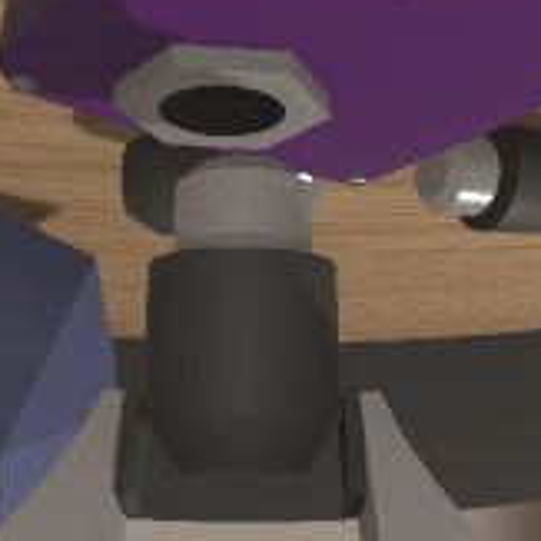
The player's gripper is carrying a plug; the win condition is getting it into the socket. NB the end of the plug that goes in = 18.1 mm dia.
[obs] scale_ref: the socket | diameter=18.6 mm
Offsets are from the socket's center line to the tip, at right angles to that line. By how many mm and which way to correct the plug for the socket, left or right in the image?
3.0 mm left
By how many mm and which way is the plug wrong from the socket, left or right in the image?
3.0 mm right
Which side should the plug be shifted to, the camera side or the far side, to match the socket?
The far side, 3.1 mm.
